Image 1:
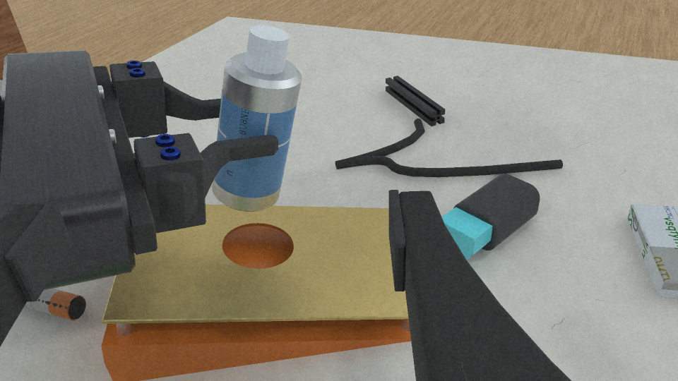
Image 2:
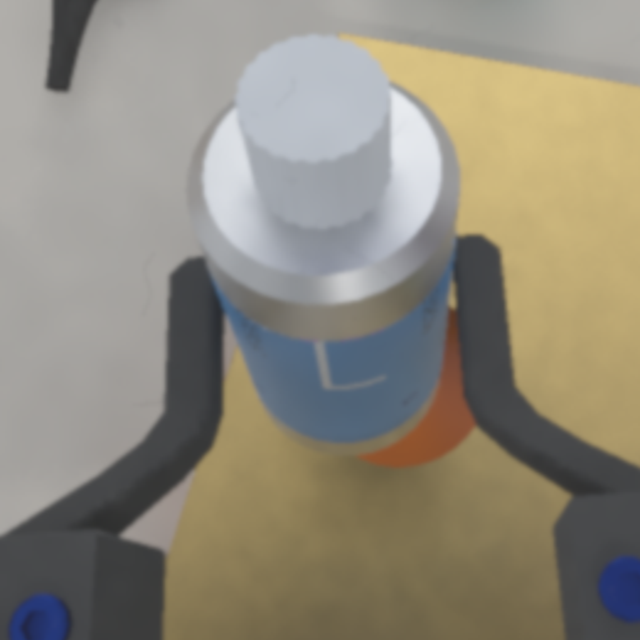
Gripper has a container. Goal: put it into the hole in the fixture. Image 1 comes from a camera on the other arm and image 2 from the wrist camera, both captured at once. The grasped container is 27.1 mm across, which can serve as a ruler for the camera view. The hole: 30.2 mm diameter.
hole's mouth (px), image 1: (258, 244)
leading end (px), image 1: (245, 193)
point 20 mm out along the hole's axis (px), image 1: (260, 206)
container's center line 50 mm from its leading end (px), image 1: (262, 82)
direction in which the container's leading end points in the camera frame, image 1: [-0.21, 0.80, 0.56]
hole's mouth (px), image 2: (400, 376)
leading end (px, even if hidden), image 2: (348, 367)
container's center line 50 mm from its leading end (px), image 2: (326, 199)
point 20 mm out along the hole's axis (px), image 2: (392, 341)
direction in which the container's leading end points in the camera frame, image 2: [0.01, 0.49, 0.87]
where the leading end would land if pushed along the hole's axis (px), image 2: (363, 403)
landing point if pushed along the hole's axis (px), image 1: (244, 237)

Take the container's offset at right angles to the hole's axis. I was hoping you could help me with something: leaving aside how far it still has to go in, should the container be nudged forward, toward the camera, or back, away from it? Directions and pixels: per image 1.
forward

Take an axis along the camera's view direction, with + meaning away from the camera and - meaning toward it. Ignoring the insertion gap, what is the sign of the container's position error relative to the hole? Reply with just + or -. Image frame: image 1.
+

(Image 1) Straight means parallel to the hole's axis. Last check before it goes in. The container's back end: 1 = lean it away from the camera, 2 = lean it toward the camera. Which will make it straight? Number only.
1

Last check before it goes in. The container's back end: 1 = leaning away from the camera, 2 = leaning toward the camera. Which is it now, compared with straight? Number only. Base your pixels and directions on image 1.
2

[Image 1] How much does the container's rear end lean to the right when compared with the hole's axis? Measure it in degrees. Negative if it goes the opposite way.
+5

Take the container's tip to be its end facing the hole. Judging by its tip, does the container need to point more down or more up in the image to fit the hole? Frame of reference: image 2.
up
